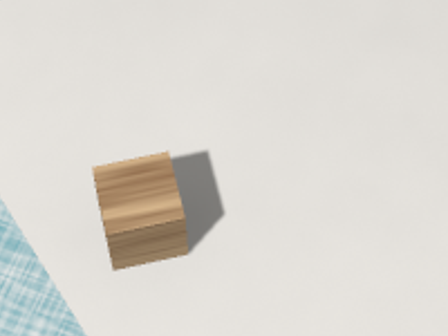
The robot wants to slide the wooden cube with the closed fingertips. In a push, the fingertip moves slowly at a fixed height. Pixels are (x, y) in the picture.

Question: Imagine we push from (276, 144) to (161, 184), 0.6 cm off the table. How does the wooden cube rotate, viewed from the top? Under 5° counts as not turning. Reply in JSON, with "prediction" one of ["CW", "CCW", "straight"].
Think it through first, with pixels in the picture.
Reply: In the picture, it goes mostly left.
The center of mass is at (140, 211). Projected to the push's height, it's at (142, 220).
The push's line passes above the center of mass.
Pushing left, above the center of mass, turns it counterclockwise.
Answer: {"prediction": "CCW"}
